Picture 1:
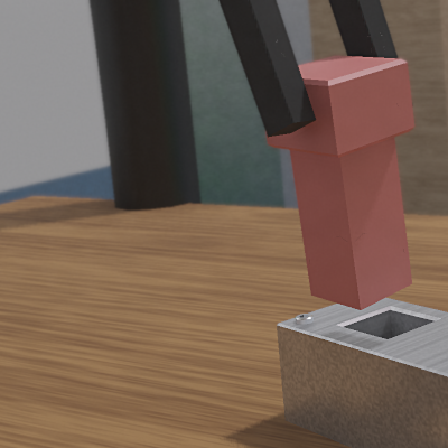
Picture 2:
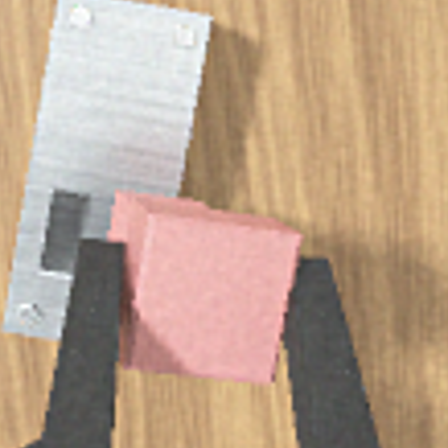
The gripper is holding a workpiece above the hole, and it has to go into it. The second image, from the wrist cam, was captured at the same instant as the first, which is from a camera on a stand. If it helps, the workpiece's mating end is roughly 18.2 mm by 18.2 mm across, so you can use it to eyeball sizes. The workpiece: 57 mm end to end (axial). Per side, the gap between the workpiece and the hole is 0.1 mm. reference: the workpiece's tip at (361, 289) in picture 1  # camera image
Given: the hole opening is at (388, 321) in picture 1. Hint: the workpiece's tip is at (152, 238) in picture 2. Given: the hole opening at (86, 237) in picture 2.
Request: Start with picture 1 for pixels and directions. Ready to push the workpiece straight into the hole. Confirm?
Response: Not yet. Tilt the workpiece's tail end 3.0 deg right and 6.4 deg farther from the camera, pivoting on its tip. Shift the workpiece 6.4 mm right and 12.5 mm farther from the camera. Then guide it straight in.
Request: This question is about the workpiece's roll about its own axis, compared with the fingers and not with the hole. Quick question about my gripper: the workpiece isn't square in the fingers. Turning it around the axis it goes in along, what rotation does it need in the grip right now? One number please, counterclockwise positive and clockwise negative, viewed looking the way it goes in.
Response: 4.5°
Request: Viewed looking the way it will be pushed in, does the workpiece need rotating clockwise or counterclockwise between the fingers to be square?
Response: counterclockwise
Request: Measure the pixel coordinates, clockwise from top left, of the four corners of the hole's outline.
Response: (340, 324), (389, 307), (437, 318), (387, 338)
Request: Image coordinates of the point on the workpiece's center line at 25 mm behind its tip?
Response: (349, 195)
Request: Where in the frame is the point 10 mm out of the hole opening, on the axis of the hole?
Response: (386, 285)
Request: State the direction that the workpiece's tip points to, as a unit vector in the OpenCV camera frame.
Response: [0.12, 0.96, 0.26]
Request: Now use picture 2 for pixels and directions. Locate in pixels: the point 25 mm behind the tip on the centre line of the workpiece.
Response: (175, 262)
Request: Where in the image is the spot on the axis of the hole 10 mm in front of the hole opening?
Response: (86, 247)
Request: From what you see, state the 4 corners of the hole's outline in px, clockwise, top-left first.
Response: (52, 190), (134, 204), (119, 284), (39, 270)
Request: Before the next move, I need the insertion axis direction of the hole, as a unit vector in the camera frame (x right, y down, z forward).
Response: [-0.02, -0.23, 0.97]
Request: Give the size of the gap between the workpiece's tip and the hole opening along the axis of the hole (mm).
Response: 13.0
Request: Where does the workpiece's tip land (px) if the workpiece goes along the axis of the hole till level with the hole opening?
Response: (148, 225)
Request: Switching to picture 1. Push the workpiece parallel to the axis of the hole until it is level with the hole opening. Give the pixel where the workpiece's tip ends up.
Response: (365, 339)
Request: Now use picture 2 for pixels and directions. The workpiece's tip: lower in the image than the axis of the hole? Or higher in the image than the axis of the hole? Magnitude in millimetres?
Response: 2.7 mm higher
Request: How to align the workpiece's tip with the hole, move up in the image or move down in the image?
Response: Down
